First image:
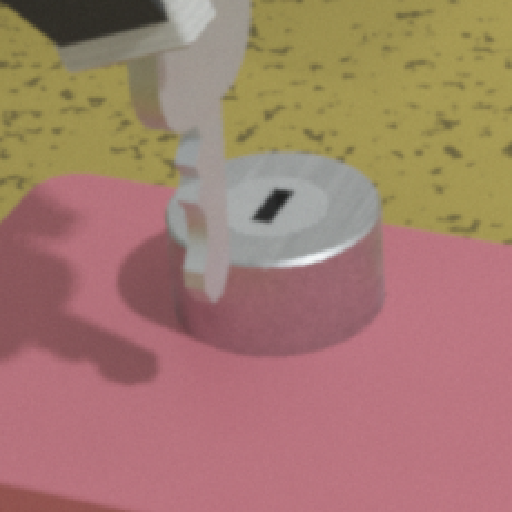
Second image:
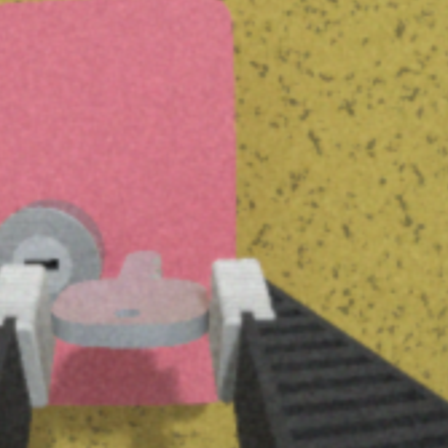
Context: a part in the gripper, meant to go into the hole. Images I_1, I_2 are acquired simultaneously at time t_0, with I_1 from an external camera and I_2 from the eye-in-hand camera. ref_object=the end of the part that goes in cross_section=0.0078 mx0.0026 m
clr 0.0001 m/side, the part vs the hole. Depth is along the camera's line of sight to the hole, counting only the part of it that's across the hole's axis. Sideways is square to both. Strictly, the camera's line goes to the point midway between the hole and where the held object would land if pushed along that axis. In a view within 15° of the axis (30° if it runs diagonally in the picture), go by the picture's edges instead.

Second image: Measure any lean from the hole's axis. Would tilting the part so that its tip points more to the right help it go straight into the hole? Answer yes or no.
no
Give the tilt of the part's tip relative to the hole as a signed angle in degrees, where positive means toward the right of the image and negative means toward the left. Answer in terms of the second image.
+3°
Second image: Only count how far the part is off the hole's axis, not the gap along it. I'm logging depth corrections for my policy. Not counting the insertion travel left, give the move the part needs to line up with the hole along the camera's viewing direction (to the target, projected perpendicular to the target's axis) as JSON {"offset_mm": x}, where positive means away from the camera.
{"offset_mm": 12}
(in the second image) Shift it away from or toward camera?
Away
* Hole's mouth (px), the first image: x=272, y=205
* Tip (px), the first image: x=208, y=296
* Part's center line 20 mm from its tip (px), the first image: x=198, y=143
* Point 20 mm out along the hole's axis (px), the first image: x=261, y=62
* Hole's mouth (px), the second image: x=41, y=265
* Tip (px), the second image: x=146, y=256
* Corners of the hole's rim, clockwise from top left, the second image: x=24, y=259, x=58, y=259, x=59, y=271, x=25, y=271
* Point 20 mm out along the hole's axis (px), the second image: x=23, y=290
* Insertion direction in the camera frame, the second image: [0.02, -0.10, 0.99]
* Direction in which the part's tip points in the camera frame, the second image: [0.07, -0.10, 0.99]
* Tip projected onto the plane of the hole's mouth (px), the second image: x=147, y=254
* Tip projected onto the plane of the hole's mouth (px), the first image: x=209, y=311
